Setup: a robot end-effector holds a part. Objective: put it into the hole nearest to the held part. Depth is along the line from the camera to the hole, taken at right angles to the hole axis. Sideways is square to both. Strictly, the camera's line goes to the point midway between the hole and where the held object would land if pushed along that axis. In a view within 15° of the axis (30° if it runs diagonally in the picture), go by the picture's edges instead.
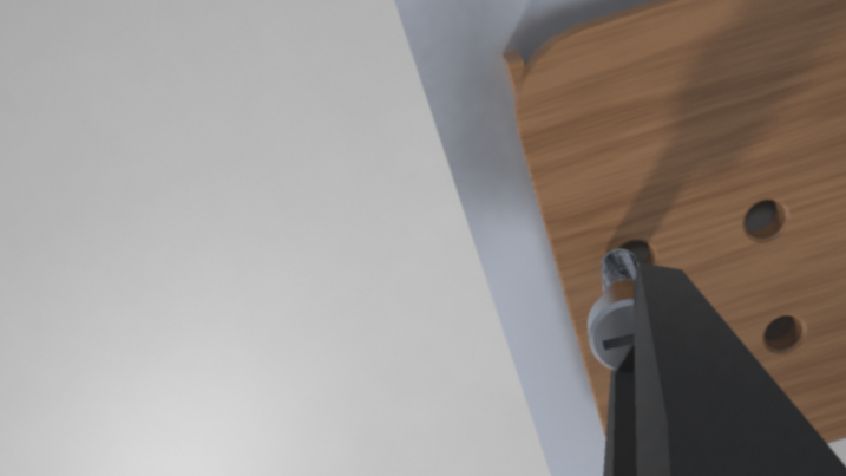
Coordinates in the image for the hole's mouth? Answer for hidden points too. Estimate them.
(635, 261)

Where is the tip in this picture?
(619, 264)

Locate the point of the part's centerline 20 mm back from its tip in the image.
(627, 310)

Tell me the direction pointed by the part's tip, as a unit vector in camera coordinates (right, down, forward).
[0.05, -0.43, 0.90]

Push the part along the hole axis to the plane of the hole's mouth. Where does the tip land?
(616, 260)

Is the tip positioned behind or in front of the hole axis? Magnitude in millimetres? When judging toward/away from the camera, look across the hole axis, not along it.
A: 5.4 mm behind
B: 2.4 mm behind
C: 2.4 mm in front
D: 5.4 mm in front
C

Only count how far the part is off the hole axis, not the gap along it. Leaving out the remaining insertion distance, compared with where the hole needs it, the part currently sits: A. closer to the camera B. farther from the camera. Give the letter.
A

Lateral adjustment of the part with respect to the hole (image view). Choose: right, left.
Right

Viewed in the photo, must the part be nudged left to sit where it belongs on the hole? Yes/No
No

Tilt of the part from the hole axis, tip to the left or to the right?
right

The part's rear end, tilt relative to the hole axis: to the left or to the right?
left

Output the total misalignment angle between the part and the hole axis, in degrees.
9
